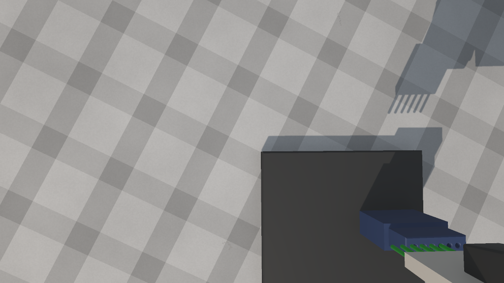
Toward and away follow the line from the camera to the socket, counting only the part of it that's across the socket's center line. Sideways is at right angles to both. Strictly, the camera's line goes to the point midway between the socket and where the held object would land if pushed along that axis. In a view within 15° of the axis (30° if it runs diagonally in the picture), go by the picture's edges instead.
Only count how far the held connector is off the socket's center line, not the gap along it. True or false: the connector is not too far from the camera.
True

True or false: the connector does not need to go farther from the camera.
False

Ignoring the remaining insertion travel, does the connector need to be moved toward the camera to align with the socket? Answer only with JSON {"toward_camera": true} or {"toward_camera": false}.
{"toward_camera": false}

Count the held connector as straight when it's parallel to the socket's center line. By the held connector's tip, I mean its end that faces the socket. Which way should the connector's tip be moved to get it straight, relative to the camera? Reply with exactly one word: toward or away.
toward

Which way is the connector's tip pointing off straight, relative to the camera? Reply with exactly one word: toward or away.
away
